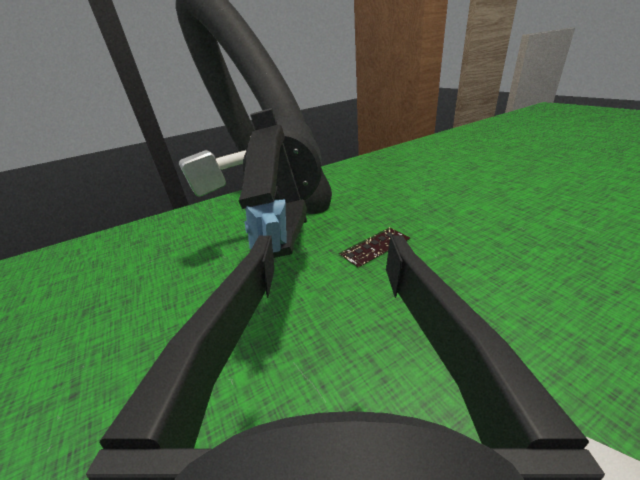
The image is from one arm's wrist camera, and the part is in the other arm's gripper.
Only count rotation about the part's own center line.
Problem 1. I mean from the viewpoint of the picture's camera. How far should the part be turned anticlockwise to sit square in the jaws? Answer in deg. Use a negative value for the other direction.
16
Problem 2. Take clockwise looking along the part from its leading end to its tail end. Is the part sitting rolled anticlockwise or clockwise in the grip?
clockwise
